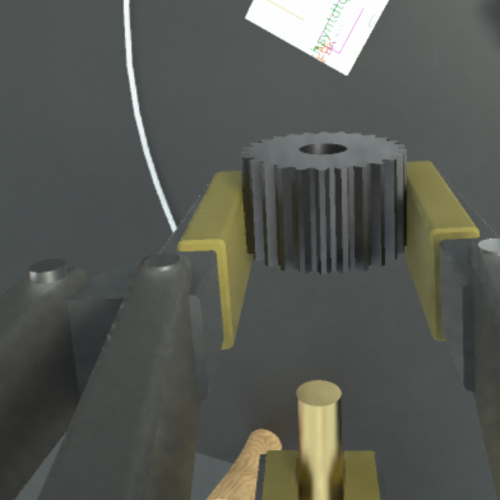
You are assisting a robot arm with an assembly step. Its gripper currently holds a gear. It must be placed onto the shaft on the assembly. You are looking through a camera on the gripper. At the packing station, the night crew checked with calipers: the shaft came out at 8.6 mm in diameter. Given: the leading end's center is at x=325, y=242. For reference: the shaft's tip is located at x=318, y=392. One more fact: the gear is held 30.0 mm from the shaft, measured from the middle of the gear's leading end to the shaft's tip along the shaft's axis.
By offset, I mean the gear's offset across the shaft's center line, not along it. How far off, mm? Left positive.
-1.8 mm
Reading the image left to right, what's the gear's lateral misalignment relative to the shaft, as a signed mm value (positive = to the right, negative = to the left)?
+1.8 mm
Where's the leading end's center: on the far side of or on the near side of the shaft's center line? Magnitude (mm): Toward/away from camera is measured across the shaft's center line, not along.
far side, 1.3 mm
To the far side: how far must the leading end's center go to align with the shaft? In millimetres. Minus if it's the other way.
-1.3
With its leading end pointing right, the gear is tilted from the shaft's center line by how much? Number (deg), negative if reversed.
0
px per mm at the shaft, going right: 5.2
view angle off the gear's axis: 69°
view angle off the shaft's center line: 57°
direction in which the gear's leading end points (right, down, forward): [0.03, 0.98, 0.18]
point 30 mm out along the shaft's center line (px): x=315, y=244
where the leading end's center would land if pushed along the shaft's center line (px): x=328, y=389
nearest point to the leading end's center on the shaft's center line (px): x=315, y=244
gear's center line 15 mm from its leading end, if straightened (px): x=323, y=163
